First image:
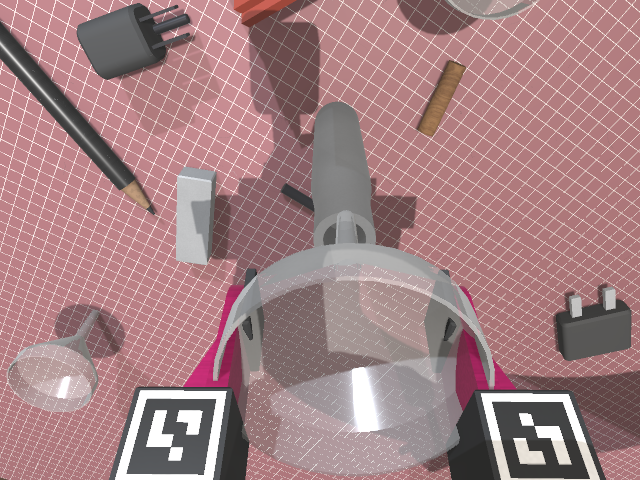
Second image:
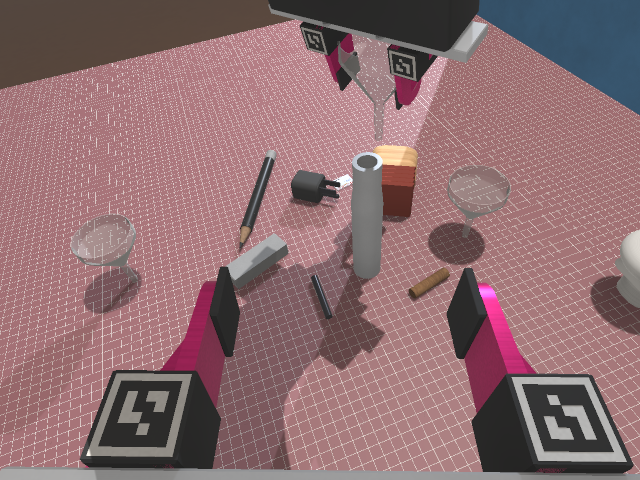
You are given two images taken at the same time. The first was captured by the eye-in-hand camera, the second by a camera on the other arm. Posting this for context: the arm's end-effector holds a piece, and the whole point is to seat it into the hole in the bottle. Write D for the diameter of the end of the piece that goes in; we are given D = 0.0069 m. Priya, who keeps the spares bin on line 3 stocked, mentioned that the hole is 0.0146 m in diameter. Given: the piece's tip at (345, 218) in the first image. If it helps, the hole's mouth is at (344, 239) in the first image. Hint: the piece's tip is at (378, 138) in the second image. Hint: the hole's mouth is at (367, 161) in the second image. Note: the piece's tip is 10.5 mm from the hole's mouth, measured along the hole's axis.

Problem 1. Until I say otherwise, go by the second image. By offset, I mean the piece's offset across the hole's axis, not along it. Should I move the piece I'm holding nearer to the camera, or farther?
I should move it nearer.
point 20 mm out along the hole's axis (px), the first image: (346, 274)
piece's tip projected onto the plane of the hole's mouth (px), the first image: (344, 202)
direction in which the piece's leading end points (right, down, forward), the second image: [0.09, 0.67, 0.74]
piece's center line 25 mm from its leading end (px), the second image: (379, 106)
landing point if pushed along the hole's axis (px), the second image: (378, 150)
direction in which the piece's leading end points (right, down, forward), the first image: [0.04, -0.50, 0.87]
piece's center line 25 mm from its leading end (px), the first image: (347, 262)
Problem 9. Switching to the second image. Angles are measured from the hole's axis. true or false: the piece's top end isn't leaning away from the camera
false
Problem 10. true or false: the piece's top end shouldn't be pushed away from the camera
true
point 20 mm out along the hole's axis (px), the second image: (367, 137)
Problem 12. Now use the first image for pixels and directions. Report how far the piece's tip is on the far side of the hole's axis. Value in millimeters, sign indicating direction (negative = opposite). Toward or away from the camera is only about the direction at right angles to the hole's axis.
-14.1
